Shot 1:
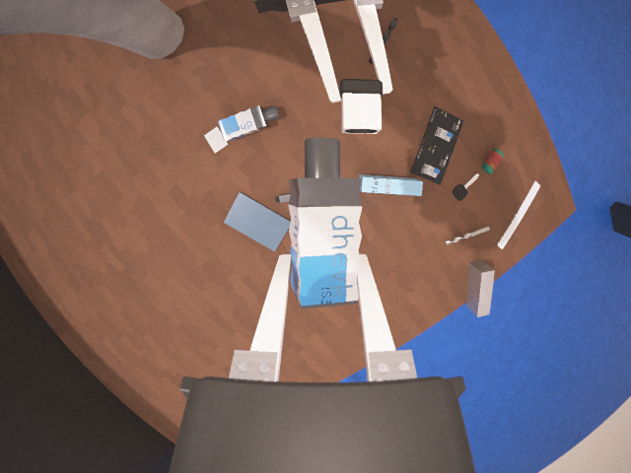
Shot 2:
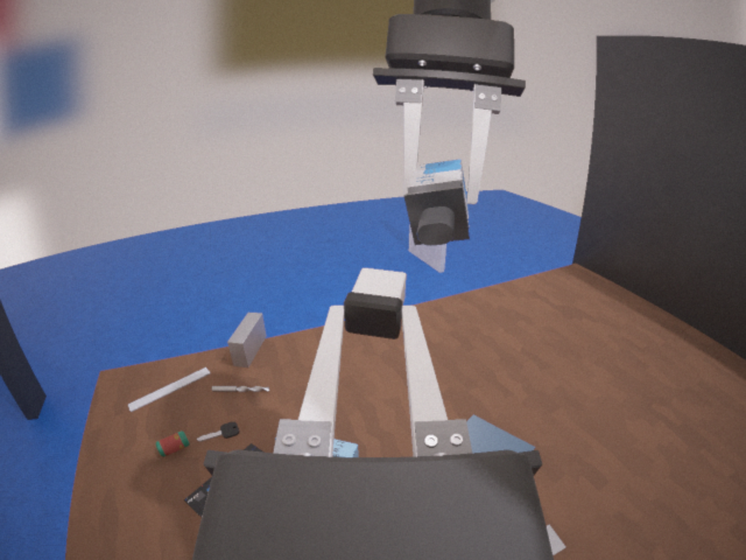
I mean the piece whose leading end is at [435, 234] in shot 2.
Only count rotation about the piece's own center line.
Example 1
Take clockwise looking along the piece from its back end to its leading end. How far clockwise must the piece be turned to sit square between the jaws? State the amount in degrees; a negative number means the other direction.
-14
